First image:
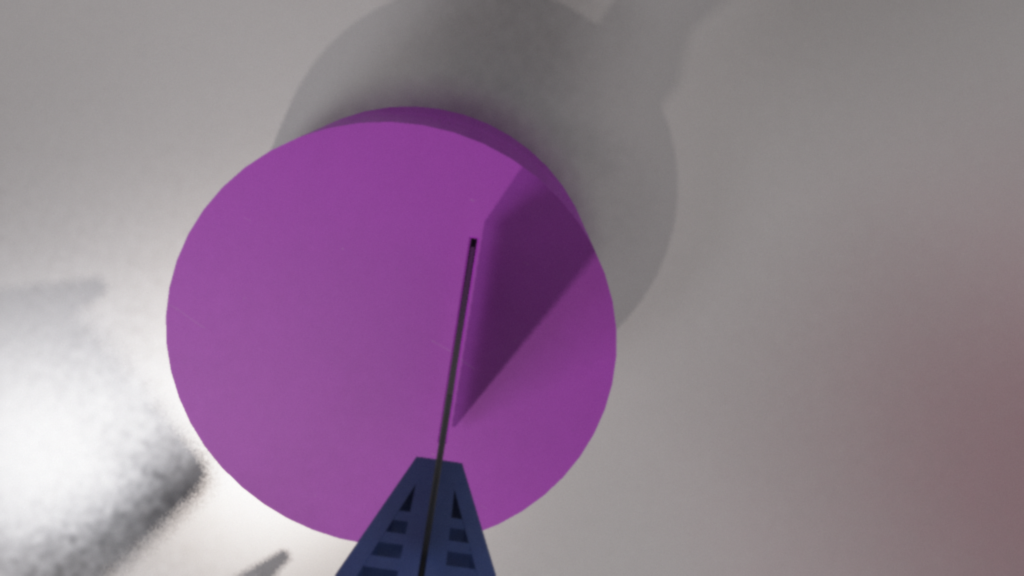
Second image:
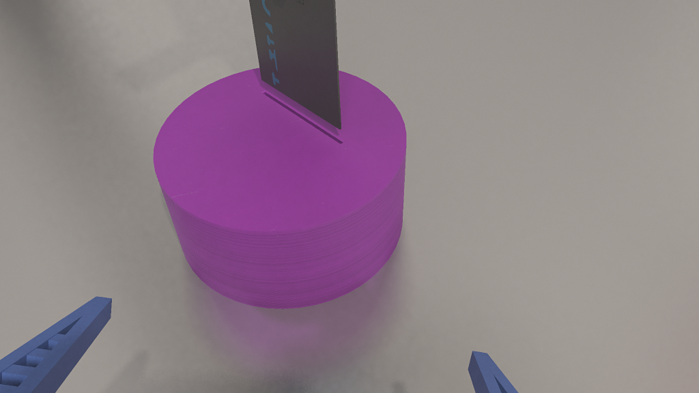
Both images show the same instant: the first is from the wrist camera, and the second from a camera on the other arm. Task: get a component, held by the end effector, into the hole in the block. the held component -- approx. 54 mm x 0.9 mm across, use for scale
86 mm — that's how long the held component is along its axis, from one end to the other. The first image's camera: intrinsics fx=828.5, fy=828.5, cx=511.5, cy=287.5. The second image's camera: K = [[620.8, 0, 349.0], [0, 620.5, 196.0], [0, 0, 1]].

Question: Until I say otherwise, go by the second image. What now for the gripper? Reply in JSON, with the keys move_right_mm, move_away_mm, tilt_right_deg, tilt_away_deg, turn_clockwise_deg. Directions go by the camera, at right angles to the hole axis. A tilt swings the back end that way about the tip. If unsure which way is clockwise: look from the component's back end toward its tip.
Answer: {"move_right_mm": 0.0, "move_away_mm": 0.0, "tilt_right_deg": 0, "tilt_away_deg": 0, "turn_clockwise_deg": 0}
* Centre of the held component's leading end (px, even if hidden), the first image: [456, 353]
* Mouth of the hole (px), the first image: [457, 343]
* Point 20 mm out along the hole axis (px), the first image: [452, 373]
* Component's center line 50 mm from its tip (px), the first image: [440, 449]
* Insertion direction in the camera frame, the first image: [-0.01, -0.28, 0.96]
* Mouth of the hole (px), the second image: [300, 115]
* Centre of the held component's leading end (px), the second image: [299, 103]
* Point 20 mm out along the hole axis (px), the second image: [297, 80]
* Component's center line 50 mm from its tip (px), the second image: [288, 3]
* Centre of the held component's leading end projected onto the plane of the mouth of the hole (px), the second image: [300, 115]
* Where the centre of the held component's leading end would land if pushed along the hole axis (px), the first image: [457, 343]
